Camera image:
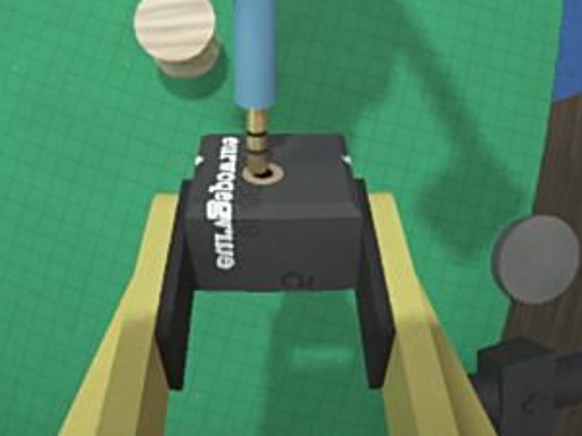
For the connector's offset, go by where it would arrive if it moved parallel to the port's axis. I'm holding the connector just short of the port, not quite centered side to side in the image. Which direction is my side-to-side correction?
Rightward.
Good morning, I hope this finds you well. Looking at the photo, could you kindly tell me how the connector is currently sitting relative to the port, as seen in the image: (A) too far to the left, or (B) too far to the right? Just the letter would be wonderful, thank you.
A
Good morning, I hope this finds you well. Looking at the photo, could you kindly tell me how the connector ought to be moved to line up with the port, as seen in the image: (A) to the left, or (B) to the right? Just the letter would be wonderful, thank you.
B
